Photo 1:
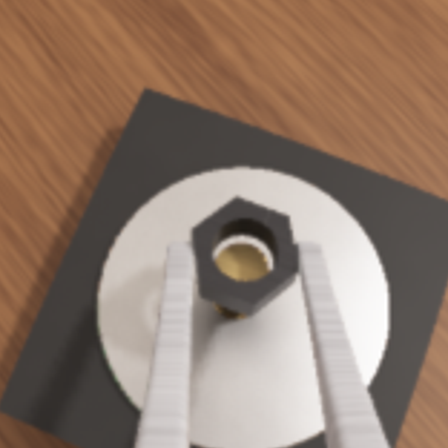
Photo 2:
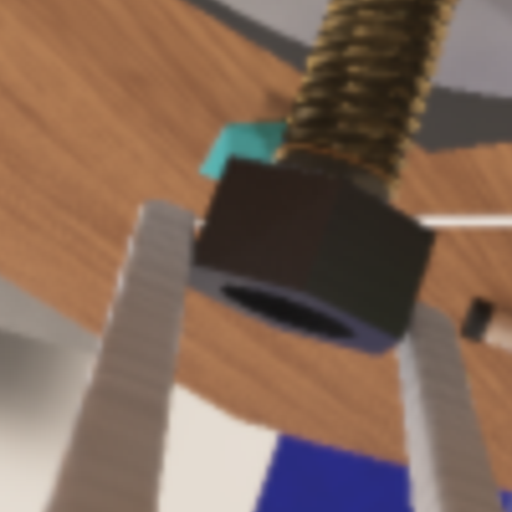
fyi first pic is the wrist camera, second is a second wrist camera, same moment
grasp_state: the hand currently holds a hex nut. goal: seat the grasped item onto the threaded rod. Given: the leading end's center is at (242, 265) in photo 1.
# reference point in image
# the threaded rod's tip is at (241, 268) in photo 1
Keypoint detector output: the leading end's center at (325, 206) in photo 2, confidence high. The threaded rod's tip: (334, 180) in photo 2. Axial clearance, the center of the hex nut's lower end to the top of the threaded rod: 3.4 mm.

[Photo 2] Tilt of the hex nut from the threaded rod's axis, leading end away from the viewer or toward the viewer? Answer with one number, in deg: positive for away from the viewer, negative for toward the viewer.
-2

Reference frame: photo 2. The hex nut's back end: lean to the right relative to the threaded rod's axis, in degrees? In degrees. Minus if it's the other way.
-1

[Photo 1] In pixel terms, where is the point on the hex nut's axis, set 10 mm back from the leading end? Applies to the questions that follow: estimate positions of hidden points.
(244, 253)

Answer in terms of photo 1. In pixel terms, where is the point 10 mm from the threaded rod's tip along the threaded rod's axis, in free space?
(243, 258)

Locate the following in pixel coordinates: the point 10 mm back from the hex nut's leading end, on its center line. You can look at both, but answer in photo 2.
(297, 284)

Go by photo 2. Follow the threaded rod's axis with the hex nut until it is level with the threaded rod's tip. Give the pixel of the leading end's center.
(334, 180)

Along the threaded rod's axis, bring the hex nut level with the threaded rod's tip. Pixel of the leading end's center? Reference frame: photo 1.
(241, 268)
